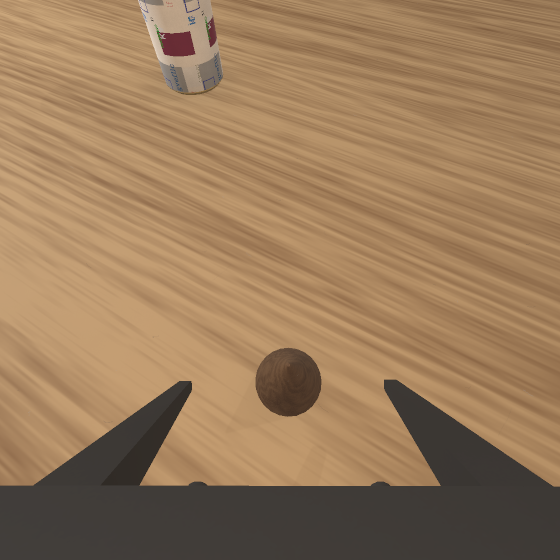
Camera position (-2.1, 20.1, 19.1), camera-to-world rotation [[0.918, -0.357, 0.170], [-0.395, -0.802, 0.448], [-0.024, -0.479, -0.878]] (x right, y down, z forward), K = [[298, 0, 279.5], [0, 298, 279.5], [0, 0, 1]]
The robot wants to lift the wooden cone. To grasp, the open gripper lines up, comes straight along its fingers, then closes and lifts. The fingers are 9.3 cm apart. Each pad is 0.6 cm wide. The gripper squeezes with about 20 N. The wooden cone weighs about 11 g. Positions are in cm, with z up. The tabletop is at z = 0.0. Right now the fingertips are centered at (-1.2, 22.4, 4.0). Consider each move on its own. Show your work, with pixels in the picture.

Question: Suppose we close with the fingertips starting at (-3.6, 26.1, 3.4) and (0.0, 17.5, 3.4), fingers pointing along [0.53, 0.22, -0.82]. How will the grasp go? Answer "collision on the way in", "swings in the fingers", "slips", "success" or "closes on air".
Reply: Open fingertips: (218, 339) and (358, 482)
Their height above the table: 3.4 cm
Way in: clear.
Between the pads: nothing. They close 0.9 cm short of it.
Answer: closes on air

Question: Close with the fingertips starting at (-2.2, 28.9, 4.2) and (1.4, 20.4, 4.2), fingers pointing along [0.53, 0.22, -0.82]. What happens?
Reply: Open fingertips: (223, 281) and (355, 402)
Their height above the table: 4.2 cm
Way in: clear.
Between the pads: nothing. They close 0.4 cm to the side of it.
Answer: The fingers miss it, and close on air.
